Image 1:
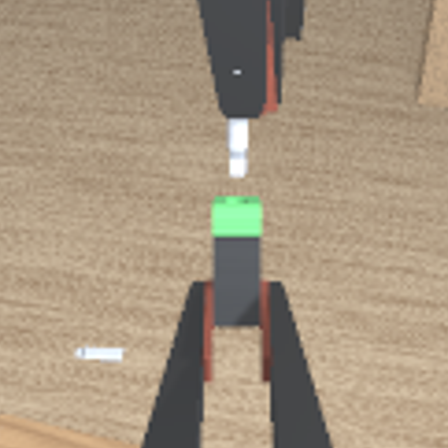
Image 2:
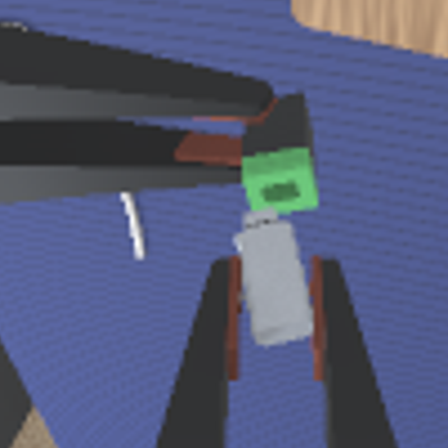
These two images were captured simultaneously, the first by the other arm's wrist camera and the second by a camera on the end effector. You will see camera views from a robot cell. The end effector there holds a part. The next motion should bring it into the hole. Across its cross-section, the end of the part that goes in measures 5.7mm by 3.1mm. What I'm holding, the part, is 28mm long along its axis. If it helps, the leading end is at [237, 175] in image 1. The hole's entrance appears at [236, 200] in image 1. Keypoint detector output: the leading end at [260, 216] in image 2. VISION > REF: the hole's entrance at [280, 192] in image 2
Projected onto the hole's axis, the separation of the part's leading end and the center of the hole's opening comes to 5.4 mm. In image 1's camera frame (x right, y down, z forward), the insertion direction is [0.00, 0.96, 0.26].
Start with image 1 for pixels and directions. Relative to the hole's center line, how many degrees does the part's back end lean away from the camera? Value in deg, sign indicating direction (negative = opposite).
+7.1

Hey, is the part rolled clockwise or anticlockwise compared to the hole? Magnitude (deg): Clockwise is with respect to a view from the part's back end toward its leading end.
Unclear from this view: somewhere between 28.0° clockwise and 4.0° anticlockwise. A closer look or another angle would help.

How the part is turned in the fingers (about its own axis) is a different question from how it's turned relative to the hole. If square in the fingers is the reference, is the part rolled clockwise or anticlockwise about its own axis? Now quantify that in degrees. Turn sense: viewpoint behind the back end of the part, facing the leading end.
Can't tell exactly from this view: probably between 6.0° anticlockwise and 39.0° anticlockwise. I'd look again from closer, or from another side.

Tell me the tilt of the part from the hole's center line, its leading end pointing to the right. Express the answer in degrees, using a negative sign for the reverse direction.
-0.8

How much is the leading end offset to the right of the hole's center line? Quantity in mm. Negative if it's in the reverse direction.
0

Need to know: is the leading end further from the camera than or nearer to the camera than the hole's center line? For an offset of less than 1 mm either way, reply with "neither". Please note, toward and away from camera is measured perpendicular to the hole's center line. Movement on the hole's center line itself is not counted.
nearer

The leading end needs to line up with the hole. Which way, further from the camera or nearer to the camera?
further
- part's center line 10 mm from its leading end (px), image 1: [238, 122]
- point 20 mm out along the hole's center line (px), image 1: [236, 97]
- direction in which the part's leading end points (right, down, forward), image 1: [-0.01, 0.99, 0.14]
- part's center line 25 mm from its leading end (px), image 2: [281, 318]
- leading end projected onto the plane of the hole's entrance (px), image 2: [260, 196]
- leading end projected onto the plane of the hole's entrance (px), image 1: [237, 203]

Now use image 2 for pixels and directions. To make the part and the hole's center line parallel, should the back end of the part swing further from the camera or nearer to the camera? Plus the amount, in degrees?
further, 0.6°
